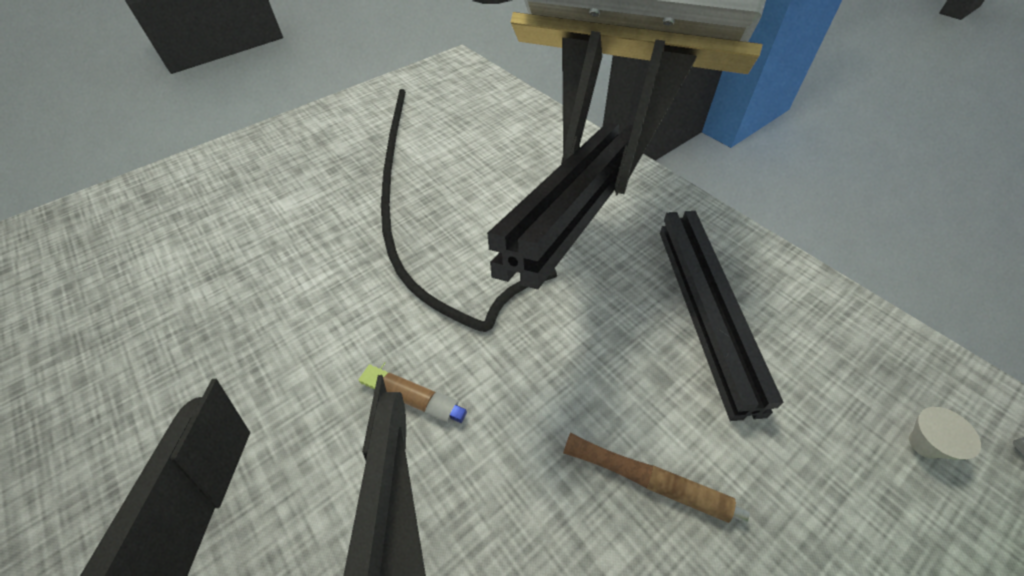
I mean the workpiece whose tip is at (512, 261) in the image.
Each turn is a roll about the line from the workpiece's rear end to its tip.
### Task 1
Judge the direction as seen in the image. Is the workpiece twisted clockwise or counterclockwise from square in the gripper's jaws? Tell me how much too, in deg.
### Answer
counterclockwise, 7.2°
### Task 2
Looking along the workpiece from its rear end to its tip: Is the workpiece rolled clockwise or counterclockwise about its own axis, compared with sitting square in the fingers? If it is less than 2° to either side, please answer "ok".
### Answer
clockwise
